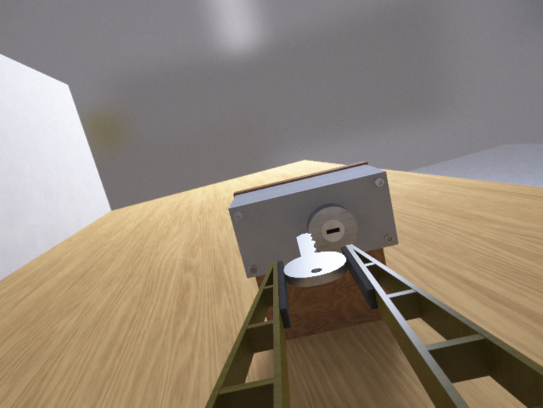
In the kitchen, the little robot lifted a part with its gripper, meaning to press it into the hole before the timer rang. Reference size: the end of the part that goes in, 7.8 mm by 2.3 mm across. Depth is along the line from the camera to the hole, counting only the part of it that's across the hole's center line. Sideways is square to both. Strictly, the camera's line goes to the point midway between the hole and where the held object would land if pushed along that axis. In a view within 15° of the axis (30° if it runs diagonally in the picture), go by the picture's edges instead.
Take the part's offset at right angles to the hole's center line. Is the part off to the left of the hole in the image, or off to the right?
It's off to the left.

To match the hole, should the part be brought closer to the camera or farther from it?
Farther

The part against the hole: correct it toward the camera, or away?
away

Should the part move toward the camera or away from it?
away

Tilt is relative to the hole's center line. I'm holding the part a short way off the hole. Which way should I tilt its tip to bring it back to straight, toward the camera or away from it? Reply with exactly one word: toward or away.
toward

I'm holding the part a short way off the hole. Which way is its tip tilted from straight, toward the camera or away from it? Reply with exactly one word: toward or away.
away
